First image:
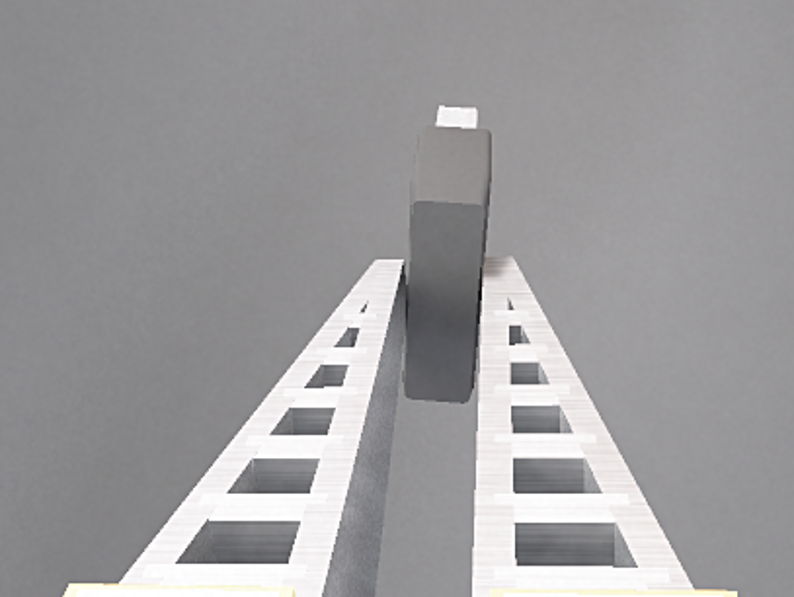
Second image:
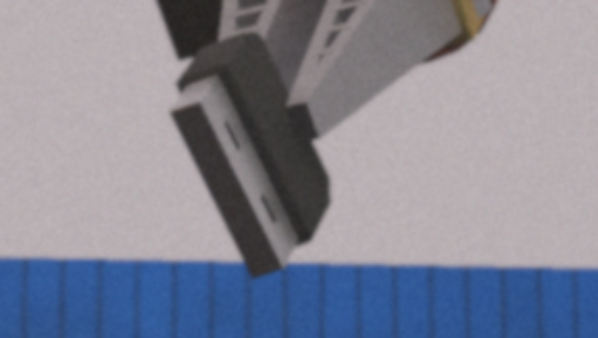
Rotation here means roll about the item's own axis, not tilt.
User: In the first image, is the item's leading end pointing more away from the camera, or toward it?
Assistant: Away

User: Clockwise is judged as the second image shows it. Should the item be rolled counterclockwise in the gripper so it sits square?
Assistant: No
